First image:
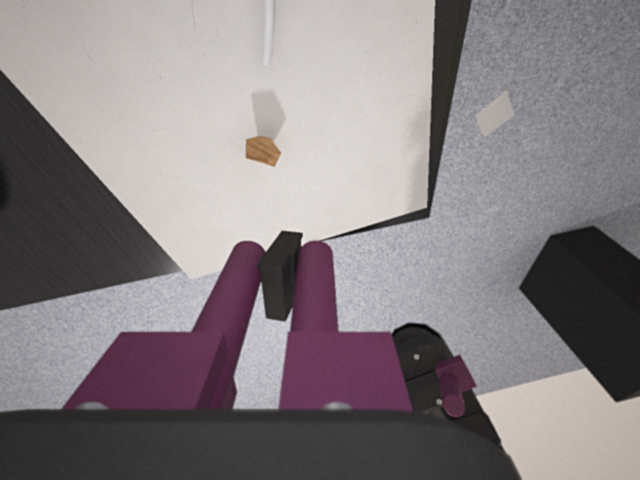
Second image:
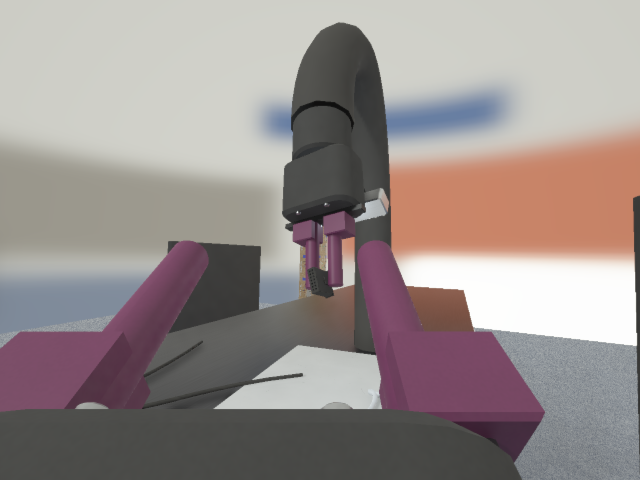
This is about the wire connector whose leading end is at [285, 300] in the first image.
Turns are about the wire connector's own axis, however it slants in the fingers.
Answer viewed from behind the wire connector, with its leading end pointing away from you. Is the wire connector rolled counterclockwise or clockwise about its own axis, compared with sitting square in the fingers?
clockwise
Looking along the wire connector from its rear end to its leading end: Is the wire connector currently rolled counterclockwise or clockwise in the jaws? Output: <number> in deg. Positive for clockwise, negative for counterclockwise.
13
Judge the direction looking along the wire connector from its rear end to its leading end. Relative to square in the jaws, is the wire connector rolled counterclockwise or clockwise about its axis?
clockwise
